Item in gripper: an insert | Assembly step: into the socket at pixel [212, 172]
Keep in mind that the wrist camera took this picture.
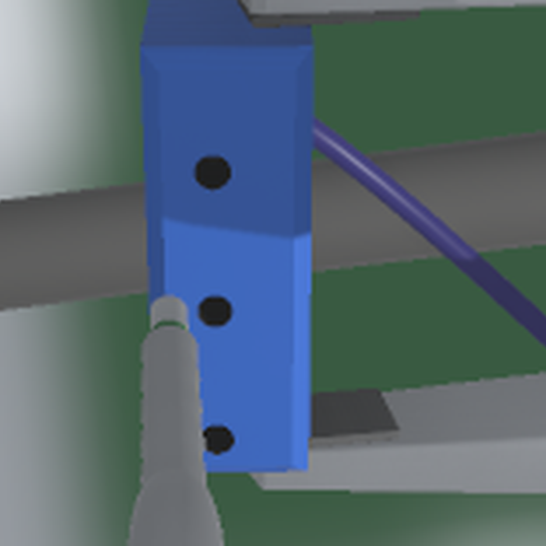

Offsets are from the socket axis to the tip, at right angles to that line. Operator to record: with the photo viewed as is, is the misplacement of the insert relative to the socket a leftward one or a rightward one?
Leftward
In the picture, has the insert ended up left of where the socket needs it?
Yes
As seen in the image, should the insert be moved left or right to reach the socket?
Right
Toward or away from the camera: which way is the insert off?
Away from the camera
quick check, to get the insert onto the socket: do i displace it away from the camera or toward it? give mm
toward the camera, 7.5 mm
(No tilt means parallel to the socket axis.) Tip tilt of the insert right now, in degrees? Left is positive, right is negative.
+3°
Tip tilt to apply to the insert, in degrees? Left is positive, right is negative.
-3°
